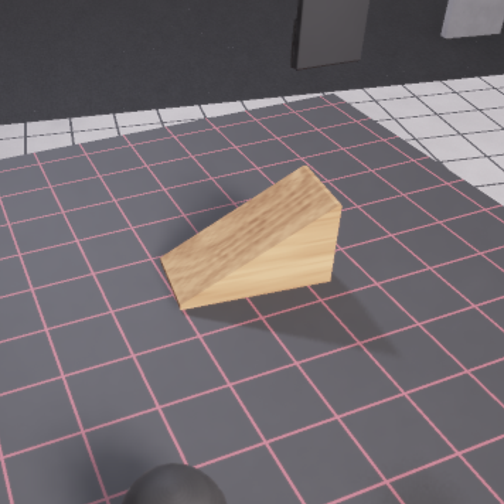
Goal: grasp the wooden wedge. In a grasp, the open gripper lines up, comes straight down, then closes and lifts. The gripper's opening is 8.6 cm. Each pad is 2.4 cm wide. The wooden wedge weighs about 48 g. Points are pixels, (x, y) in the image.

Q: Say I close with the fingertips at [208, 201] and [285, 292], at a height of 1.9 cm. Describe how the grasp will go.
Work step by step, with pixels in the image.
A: Way in: clear.
The fingers overlap it by 1.2 cm from their tips.
Width at the pads: 4.2 cm
Once gripped, the pads press on it about 10° from head-on.
Weight: about 48 g
Center of mass: [265, 243], 1.1 cm horizontally from the middle of where it's gripped
The pads can hold that.
Answer: It's held firmly, and lifts cleanly.
